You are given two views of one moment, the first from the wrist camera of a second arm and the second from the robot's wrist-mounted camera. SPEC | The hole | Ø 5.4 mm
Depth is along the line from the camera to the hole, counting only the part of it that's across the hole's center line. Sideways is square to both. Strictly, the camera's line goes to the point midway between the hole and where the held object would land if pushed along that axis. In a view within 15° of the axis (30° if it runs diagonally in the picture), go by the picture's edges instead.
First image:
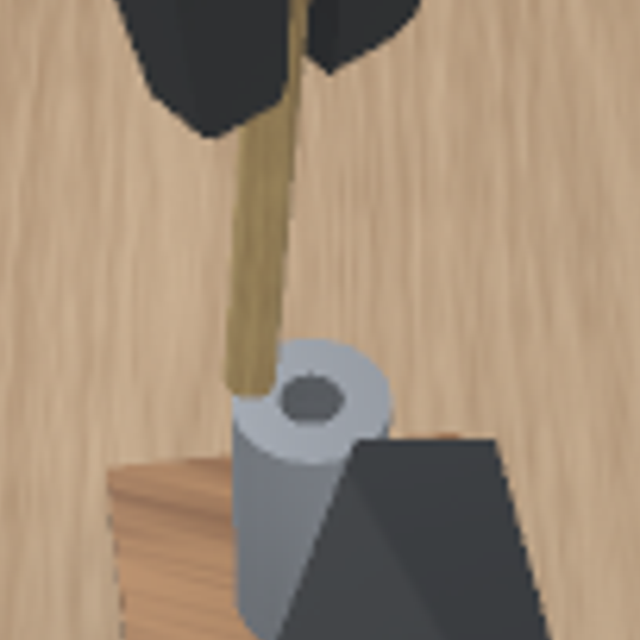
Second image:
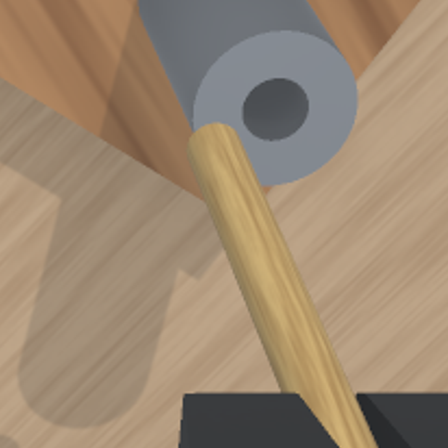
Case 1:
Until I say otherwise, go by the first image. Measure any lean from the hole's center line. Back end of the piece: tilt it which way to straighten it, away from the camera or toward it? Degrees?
Away from the camera, 2°
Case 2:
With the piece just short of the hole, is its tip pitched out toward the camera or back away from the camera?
Back away from the camera
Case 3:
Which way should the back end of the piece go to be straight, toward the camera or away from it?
Away from the camera, by 2°.
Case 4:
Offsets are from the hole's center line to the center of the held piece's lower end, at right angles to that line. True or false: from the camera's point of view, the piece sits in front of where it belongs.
True
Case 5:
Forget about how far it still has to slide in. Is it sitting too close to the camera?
Yes
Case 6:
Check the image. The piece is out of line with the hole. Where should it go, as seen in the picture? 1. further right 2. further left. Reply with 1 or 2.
1
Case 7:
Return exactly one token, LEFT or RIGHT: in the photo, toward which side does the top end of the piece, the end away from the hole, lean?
RIGHT
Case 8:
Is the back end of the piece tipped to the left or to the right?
right
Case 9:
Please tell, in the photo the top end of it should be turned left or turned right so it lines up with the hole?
left
